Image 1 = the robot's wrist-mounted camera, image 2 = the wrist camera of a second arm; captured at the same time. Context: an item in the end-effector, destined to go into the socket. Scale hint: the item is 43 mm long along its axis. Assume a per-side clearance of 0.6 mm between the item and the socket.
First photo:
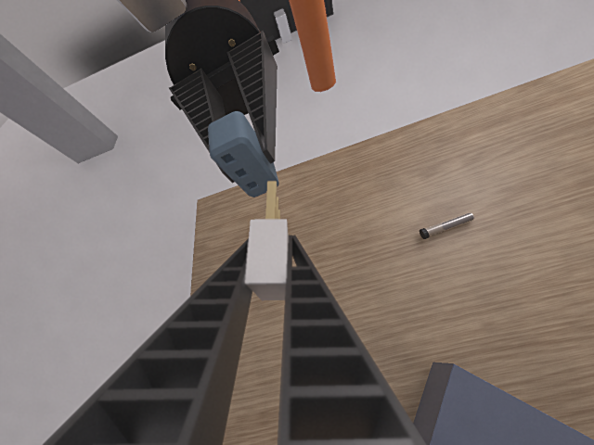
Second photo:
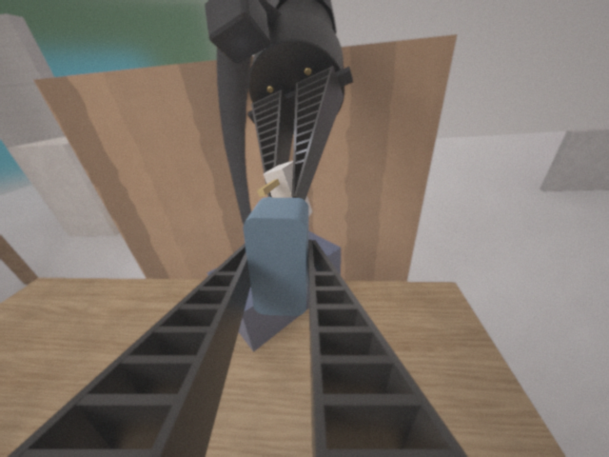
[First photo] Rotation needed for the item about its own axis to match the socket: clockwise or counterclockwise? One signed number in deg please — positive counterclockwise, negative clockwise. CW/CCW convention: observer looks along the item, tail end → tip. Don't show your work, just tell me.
+19
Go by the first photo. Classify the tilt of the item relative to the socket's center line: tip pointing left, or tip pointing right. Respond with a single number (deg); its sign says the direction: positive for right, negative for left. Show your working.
Tip at (274, 198)
30 mm back along its center line: (272, 260)
If it were straight, that would be at (288, 257)
The difference has a component of 16.2 px left
At about 2.46 px/mm, that's 16.2 / 2.46 = 6.6 mm
Its tail end leans asin(6.6 / 30) = 13° that way, so its tip points right
Answer: +13
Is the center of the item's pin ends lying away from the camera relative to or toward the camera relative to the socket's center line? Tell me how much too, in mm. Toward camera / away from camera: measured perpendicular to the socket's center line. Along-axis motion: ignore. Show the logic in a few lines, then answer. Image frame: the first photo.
The first photo: tip at (274, 198), socket at (241, 173)
The second photo: tip at (269, 213), socket at (292, 237)
Let g be the gap along the axis, d the offset away from the first photo's camera, and s the offset to the right in the first photo
s ≈ 14.0 mm
In the first photo it looks 13.1 mm out along the axis: 0.72 g + 0.69 d - 0.05 s = 13.1
In the second photo it looks 9.7 mm out along the axis: 0.5 g - 0.72 d - 0.47 s = 9.7
Solving: g = 24.5 mm, d = -5.6 mm
Answer: toward, 5.6 mm
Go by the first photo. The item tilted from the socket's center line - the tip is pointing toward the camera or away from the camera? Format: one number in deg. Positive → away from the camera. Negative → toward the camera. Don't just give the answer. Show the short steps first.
If it were straight, the item would be seen about 54° from end-on
It's seen about 58° from end-on
Its tail end leans 58 - 54 = 4° away from the camera, so its tip points toward the camera
Answer: -4
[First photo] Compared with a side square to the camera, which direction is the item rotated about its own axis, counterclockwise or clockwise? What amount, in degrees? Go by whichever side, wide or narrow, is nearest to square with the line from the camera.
counterclockwise, 6 deg
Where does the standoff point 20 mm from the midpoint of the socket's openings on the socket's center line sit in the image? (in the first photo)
(245, 203)
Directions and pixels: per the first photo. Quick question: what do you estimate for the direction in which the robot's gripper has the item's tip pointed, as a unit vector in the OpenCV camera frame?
[-0.01, -0.89, 0.45]
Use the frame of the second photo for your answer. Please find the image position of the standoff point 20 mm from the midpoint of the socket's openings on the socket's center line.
(296, 218)
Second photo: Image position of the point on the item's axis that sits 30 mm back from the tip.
(289, 195)
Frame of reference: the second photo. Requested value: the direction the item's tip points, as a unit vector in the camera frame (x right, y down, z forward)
[-0.29, 0.45, -0.84]
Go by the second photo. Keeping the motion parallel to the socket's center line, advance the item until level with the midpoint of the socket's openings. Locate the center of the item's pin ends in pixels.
(259, 236)
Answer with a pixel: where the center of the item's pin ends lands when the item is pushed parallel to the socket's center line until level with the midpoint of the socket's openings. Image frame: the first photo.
(265, 162)
